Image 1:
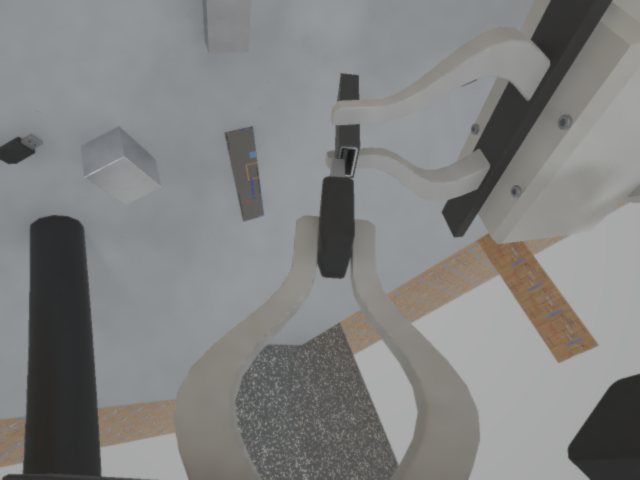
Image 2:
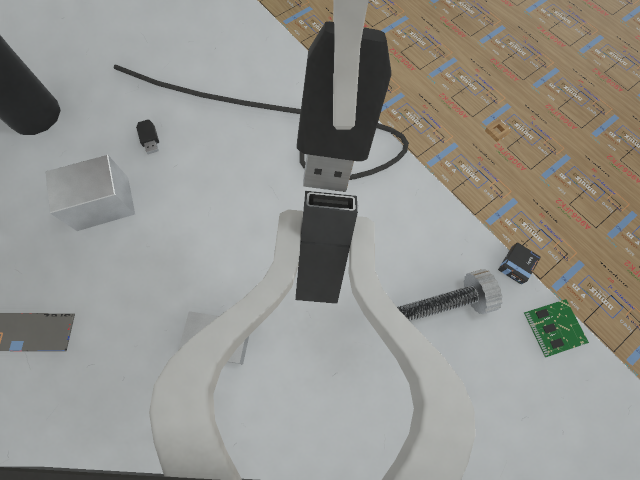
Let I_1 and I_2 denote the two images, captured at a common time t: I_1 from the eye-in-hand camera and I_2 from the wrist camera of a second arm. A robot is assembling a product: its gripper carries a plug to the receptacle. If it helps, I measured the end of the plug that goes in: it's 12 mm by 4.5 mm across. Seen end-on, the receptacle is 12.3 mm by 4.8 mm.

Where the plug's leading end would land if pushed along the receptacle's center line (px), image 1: [336, 165]
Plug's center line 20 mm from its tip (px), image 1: [335, 214]
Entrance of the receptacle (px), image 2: [331, 201]
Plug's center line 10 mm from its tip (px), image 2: [330, 154]
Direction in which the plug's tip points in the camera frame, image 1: [0.04, -0.77, 0.63]
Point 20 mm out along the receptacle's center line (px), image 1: [346, 205]
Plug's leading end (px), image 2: [324, 184]
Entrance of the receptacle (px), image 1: [346, 162]
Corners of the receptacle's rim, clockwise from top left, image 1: [341, 147], [356, 148], [350, 175], [337, 174]
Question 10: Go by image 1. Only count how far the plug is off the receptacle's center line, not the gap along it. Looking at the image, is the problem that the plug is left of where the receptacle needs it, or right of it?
It's left of it.
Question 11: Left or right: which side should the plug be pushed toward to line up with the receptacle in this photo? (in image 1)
right
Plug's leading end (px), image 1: [336, 172]
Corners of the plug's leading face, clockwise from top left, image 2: [303, 177], [345, 182], [346, 192], [302, 187]
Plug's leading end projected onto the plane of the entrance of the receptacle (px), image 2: [323, 193]
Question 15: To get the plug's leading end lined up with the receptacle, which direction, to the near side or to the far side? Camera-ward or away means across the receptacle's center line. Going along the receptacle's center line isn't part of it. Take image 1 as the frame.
Near side
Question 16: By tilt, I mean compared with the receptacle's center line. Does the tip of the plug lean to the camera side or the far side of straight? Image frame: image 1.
It leans to the far side, by 3°.
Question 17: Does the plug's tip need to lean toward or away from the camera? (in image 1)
It needs to lean toward the camera.
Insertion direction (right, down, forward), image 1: [0.04, -0.81, 0.59]
